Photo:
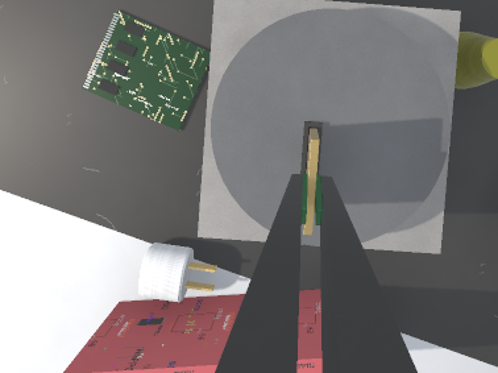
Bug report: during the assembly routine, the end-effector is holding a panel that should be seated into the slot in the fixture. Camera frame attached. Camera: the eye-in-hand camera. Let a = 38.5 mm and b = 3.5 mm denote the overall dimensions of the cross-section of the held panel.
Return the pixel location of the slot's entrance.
(310, 167)
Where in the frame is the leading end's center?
(310, 168)
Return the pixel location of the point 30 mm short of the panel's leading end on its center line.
(311, 184)
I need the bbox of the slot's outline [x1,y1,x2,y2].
[302, 126, 317, 208]
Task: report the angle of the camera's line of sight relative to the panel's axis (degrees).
12.4°
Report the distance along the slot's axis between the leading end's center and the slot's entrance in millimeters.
Unclear when looking along the axis: probably 0 to 20 mm. A side view would help.
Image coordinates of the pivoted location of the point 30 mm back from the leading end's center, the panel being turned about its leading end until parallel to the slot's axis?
(311, 184)
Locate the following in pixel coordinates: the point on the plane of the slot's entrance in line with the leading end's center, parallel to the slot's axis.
(310, 167)
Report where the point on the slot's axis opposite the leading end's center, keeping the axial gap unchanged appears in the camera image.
(310, 168)
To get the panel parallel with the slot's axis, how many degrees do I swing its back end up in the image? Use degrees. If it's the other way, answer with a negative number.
-0.6
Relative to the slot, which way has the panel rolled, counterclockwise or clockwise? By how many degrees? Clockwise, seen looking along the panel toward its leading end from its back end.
0.0°
